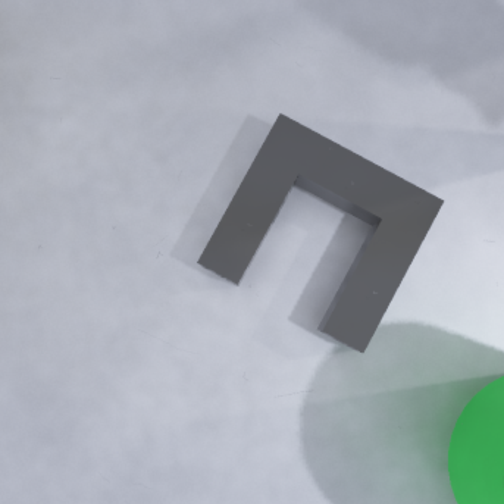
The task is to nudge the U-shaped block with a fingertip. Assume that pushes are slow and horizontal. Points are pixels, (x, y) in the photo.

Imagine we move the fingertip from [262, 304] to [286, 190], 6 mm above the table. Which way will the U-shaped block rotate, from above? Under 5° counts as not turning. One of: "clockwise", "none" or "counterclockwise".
clockwise
